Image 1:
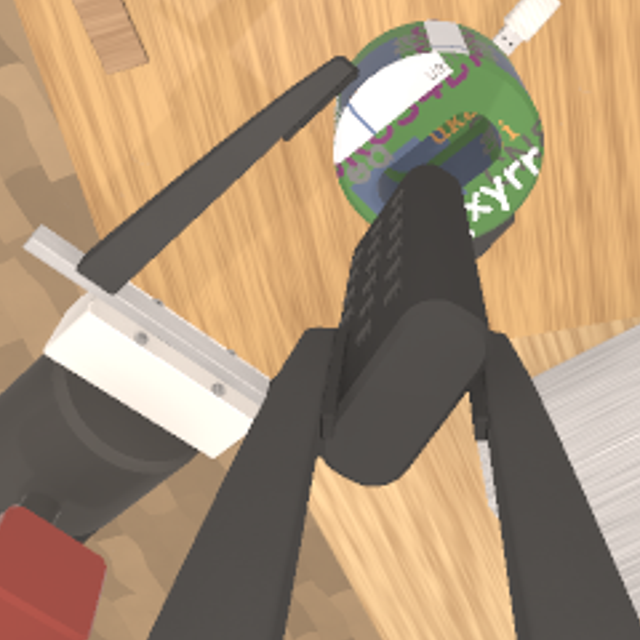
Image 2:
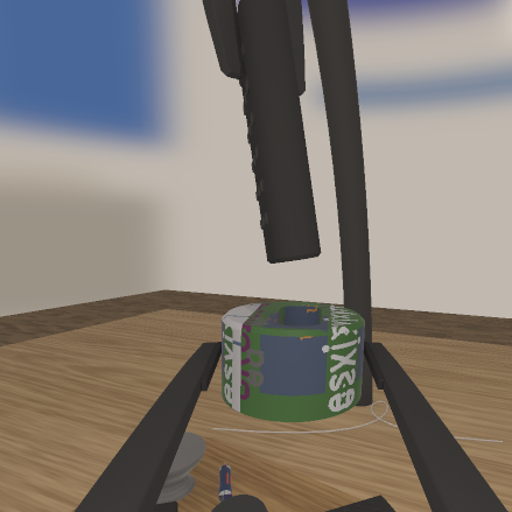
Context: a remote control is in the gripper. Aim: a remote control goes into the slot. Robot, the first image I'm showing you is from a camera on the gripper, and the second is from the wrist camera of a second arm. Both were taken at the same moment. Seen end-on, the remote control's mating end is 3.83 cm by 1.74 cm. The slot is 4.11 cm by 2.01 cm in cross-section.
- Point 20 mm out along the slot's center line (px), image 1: (446, 196)
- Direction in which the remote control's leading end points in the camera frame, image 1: [-0.06, -0.28, 0.96]
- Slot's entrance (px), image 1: (439, 166)
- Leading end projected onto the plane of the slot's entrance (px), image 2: (291, 320)
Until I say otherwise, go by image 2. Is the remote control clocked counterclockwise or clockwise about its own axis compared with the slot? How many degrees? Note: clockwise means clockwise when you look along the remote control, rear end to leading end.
Counterclockwise, 16 degrees
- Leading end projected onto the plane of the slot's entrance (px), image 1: (402, 186)
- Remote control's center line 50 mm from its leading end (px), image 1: (406, 298)
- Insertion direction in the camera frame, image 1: [-0.12, -0.44, 0.89]
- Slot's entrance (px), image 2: (299, 314)
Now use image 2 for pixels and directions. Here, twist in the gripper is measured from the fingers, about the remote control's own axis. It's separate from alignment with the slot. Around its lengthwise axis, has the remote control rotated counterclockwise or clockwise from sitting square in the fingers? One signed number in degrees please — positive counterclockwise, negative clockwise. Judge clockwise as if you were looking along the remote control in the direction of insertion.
-32
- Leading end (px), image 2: (292, 260)
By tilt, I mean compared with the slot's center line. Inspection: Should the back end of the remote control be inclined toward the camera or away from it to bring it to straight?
The back end should be inclined 4° toward the camera.
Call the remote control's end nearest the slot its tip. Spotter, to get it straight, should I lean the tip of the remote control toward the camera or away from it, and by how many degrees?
Away from the camera, 4°
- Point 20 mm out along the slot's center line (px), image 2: (300, 270)
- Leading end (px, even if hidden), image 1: (407, 225)
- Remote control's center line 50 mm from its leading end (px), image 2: (274, 135)
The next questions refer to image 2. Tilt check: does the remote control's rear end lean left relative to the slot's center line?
Yes
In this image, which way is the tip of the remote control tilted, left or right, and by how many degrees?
Right, 10 degrees
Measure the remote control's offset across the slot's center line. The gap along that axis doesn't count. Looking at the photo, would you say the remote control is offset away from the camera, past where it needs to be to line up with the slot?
No
